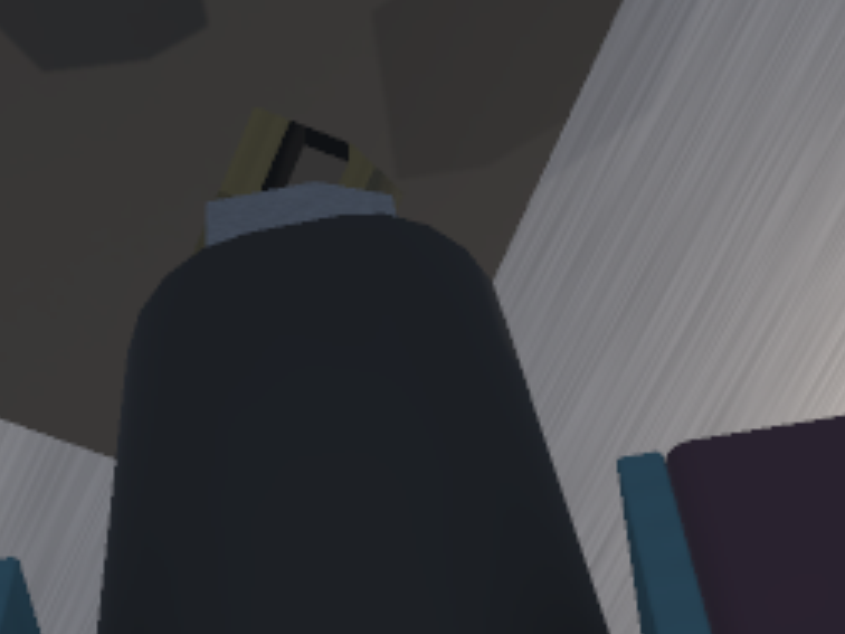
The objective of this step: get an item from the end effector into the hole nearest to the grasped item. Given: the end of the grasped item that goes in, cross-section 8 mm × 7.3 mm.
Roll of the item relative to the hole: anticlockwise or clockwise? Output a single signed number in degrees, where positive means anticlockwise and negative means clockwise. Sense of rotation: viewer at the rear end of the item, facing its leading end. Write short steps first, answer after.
Across its leading end, its midline runs from (226, 289) to (402, 255)
Matched to the hole, that would run from (230, 243) to (396, 301)
So it's rolled about 32° anticlockwise
Answer: 32
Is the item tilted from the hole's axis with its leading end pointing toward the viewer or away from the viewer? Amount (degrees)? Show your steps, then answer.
If it were straight, the item would be seen about 22° from end-on
It's seen about 24° from end-on
Its rear end leans 24 - 22 = 2° away from the viewer, so its leading end points toward the viewer
Answer: 2 deg toward
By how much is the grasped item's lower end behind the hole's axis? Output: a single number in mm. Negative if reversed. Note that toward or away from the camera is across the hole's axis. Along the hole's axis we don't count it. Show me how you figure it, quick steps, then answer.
Leading end at (314, 272), hole at (300, 220)
Gap along the axis ≈ 10.4 mm
Pushed straight in, it lands at (317, 186)
Its miss has a component of 33.8 px toward the viewer
Scale that way ≈ 20.43 px/mm
Offset = 33.8 / 20.43 = 1.7 mm
Answer: -1.7
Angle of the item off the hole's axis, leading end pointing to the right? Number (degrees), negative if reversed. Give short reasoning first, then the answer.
Leading end at (314, 272)
20 mm back along its center line: (344, 535)
If it were straight, that would be at (306, 520)
The difference has a component of 39.0 px to the right
At about 32.66 px/mm, that's 39.0 / 32.66 = 1.2 mm
Its rear end leans asin(1.2 / 20) = 3° that way, so its leading end points to the left
Answer: -3
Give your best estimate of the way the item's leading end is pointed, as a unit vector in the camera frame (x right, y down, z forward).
[-0.12, -0.29, 0.95]
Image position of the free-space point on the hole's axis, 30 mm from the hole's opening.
(280, 561)
